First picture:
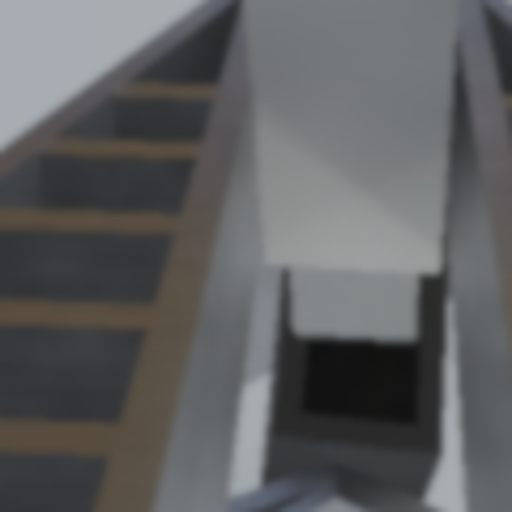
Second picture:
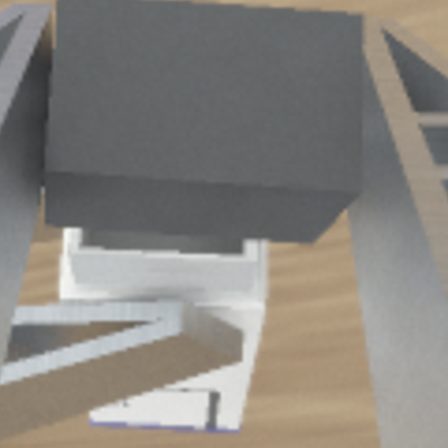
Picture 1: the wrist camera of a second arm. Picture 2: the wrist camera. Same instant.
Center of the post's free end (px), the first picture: [361, 231]
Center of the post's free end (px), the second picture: [164, 213]
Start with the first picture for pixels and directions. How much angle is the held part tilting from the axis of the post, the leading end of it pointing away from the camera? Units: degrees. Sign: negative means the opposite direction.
-5.2
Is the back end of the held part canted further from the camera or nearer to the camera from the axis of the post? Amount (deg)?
Further, 5.2°
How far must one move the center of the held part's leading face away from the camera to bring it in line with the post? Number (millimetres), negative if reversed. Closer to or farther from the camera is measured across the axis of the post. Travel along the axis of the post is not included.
-2
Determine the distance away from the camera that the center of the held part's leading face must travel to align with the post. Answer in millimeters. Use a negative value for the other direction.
-2
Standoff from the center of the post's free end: 16 mm
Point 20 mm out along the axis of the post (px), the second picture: [163, 144]
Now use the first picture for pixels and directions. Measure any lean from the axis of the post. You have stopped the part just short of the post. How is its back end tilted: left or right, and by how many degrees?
Left, 6.2°
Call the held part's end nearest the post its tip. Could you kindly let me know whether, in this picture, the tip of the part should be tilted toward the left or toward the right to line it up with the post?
The tip should be tilted toward the left.
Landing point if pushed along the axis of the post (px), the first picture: [366, 213]
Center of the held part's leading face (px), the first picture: [366, 313]
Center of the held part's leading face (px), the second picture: [182, 158]
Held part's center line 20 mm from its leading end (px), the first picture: [344, 400]
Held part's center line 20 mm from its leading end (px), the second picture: [203, 100]
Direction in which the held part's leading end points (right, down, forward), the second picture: [-0.04, 0.29, 0.96]
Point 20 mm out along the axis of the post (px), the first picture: [361, 353]
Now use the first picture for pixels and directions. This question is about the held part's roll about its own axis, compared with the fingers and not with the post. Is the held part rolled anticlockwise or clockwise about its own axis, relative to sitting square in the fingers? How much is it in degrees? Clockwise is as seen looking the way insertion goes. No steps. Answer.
Clockwise, 0.3°
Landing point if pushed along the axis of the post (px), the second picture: [181, 211]
